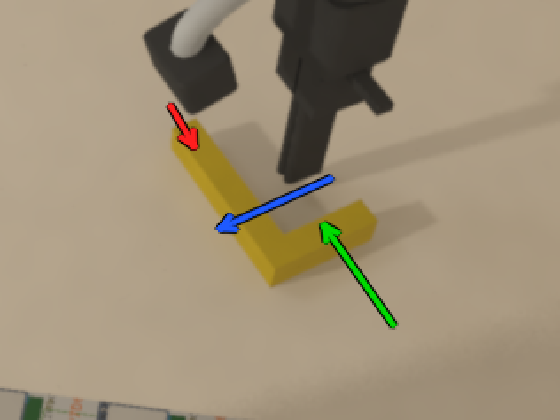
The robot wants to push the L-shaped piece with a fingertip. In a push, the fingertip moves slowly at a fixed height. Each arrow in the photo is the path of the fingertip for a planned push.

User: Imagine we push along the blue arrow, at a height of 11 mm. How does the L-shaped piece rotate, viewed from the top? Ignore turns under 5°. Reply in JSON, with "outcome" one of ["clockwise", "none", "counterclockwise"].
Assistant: {"outcome": "none"}
